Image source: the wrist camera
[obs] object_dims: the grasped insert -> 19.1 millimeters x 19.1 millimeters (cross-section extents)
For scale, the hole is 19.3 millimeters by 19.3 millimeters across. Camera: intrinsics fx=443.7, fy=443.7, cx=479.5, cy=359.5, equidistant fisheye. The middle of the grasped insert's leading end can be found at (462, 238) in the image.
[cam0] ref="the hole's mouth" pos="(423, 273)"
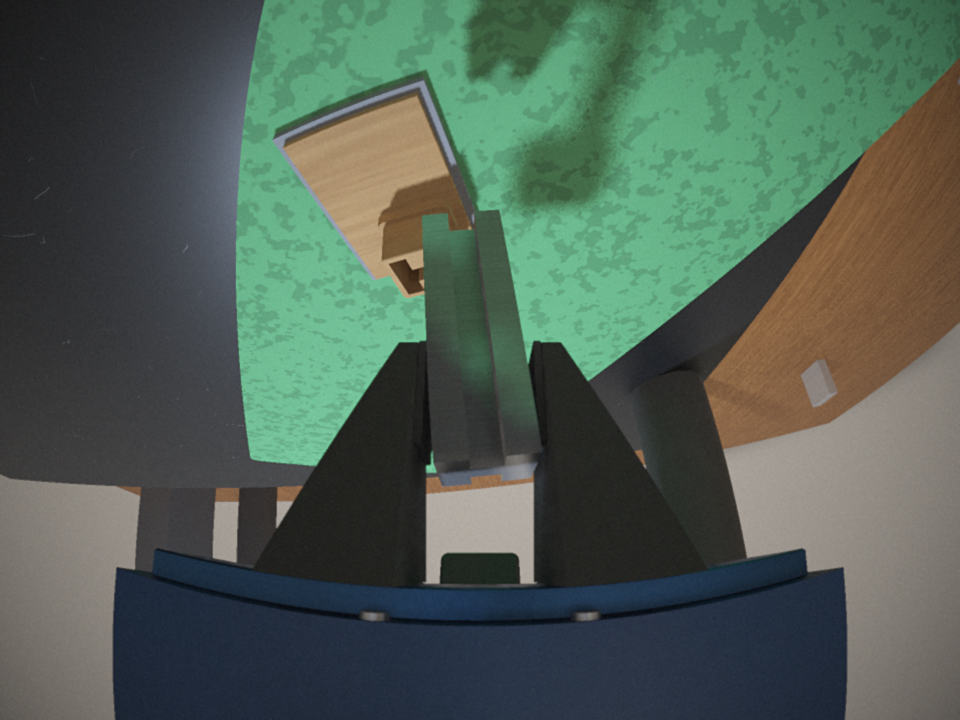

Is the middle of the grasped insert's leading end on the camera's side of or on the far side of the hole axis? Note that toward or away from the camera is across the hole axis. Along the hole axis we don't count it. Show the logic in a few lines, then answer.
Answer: Tip at (462, 238), hole at (423, 273)
Gap along the axis ≈ 21.2 mm
Pushed straight in, it lands at (456, 188)
Its miss has a component of 82.1 px towards the camera
Scale that way ≈ 2.17 px/mm
Offset = 82.1 / 2.17 = 37.8 mm
So: Camera's side
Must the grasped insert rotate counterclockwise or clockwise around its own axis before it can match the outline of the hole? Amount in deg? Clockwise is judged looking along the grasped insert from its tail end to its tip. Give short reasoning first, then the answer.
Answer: Across its tip, its midline runs from (425, 241) to (498, 236)
Matched to the hole, that would run from (427, 248) to (497, 229)
So it's rolled about 14° clockwise
So: Counterclockwise, 14 deg
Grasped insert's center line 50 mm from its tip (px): (481, 419)
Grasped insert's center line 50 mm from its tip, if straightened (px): (481, 419)
